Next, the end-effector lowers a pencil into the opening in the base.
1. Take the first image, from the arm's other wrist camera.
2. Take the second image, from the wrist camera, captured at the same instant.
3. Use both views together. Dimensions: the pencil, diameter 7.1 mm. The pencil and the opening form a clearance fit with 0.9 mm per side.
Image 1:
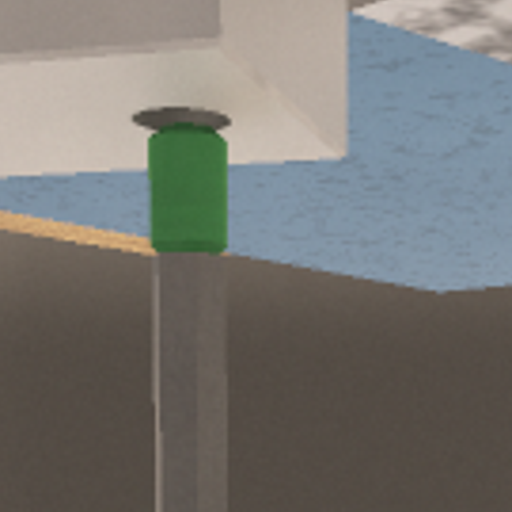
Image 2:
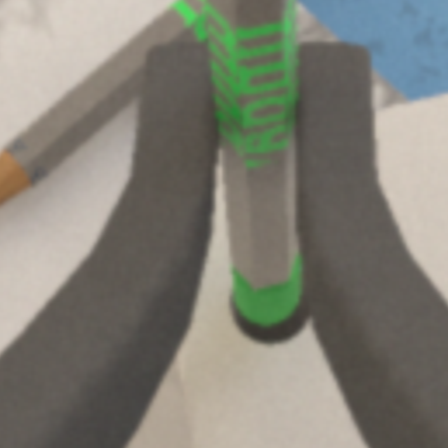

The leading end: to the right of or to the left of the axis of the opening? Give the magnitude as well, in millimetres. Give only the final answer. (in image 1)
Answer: 0.6 mm right

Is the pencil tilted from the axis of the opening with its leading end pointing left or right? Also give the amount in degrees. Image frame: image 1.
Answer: 0 deg
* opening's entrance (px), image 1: (181, 120)
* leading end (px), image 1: (187, 129)
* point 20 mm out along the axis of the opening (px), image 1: (183, 345)
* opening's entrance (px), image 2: (271, 301)
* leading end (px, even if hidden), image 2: (267, 293)
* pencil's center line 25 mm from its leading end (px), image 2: (262, 204)
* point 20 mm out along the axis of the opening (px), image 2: (268, 232)
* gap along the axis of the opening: 0.7 mm
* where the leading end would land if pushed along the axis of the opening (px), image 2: (267, 295)
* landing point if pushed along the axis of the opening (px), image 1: (187, 122)
